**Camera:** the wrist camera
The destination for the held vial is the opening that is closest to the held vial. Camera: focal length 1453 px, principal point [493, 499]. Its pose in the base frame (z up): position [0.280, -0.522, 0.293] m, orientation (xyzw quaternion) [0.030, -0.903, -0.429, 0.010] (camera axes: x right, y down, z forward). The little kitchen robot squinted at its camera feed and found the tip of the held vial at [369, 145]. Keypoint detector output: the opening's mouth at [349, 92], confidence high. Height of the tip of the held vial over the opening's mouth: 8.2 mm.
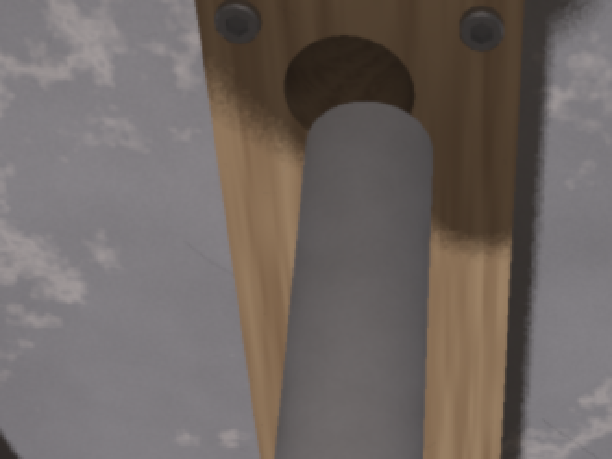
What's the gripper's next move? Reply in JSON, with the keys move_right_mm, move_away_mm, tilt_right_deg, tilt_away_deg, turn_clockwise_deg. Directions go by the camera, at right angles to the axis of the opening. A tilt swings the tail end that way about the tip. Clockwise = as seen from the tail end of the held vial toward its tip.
{"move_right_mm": -3.5, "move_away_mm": -2.1, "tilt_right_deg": -1, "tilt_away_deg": -6, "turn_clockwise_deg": 0}
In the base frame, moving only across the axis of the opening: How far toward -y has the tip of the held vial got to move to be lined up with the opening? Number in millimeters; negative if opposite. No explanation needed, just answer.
2.4
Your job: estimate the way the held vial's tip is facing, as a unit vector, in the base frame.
[0.01, -0.10, -0.99]
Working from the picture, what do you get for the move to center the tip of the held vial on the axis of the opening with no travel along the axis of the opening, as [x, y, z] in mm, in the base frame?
[3.3, -2.4, 0.0]
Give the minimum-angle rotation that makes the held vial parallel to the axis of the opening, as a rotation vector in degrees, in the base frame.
[6, 1, 0]
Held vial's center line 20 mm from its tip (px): [362, 254]
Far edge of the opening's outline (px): [344, 145]
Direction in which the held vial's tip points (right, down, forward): [0.00, -0.84, 0.55]
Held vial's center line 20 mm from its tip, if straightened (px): [360, 243]
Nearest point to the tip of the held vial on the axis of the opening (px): [345, 129]
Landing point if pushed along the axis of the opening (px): [373, 108]
